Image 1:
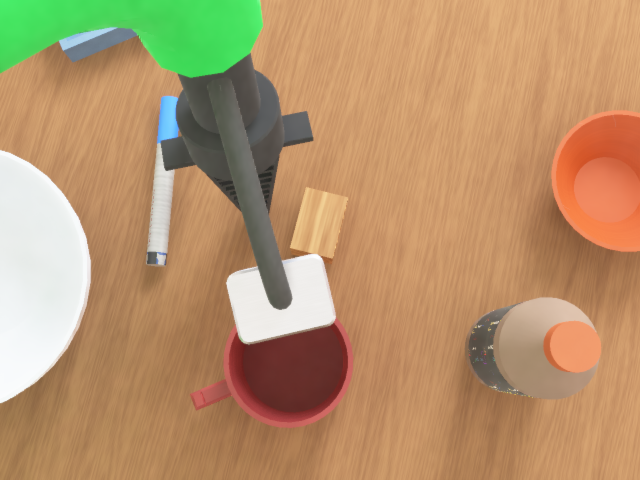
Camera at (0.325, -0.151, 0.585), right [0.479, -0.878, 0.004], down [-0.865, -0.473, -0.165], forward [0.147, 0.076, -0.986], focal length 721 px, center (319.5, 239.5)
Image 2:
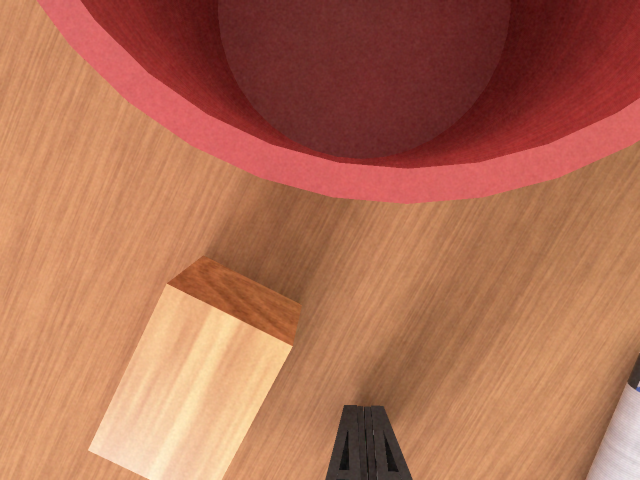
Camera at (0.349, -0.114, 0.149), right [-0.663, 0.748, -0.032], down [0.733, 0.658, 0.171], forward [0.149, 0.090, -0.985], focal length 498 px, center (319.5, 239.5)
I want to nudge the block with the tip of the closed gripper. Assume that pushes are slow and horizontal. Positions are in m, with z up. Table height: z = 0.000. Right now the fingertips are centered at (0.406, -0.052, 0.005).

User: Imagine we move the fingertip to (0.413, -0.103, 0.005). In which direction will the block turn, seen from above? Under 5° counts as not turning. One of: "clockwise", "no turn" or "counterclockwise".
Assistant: counterclockwise

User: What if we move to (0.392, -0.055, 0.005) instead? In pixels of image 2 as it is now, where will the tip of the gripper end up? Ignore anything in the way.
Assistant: (384, 388)
